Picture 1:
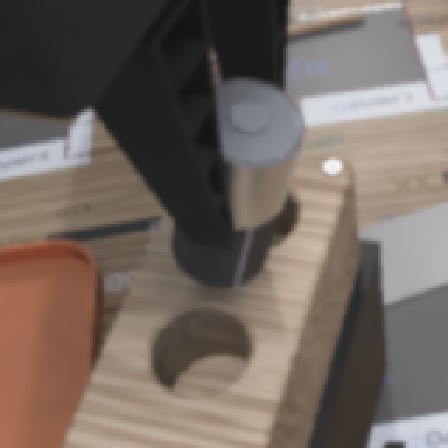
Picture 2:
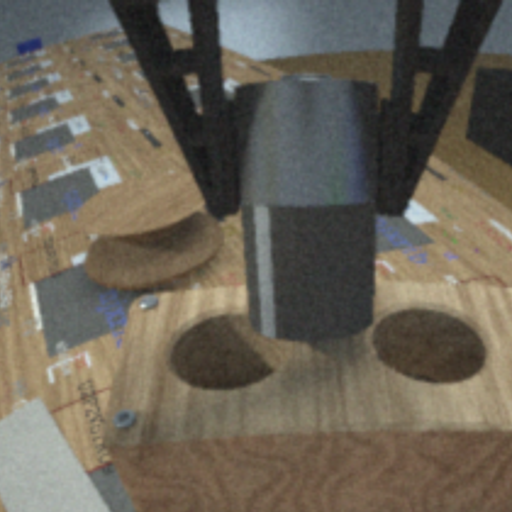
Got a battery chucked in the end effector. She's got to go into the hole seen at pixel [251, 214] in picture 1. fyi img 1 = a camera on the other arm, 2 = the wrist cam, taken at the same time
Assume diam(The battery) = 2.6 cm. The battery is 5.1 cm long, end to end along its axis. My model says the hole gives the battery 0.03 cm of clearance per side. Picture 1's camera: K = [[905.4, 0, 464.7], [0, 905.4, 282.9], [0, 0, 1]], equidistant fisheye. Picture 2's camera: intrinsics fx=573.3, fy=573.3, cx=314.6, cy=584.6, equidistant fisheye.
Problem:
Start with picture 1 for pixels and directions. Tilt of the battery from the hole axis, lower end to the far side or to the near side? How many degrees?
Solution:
9° to the far side

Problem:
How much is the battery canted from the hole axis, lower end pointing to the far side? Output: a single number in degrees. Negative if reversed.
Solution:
9

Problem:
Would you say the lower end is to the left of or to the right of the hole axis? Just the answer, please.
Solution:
left

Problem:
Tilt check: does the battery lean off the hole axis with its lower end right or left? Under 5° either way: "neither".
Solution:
left

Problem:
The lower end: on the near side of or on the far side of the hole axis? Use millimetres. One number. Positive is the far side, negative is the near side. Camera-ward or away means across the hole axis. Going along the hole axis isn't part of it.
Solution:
-15.1

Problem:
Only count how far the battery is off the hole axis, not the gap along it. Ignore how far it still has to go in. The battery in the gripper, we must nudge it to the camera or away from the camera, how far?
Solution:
Away from the camera, 15.1 mm.

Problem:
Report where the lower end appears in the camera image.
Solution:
[219, 246]

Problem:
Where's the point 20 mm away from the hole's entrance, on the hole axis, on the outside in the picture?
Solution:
[240, 164]

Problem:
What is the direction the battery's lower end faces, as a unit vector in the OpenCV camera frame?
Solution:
[-0.34, 0.52, 0.78]

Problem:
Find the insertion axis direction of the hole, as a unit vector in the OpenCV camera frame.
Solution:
[-0.04, 0.59, 0.80]

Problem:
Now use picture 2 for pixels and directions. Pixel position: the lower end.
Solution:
[311, 319]

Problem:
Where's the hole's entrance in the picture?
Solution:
[228, 344]

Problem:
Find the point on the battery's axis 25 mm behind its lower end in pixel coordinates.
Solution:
[308, 204]

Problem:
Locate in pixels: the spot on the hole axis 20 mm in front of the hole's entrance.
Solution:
[217, 272]

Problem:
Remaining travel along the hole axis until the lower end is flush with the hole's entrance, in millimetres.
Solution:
7.6 mm

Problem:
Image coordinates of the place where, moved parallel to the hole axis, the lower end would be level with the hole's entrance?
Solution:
[311, 345]

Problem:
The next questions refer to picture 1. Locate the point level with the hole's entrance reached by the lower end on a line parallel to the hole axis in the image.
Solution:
[224, 264]
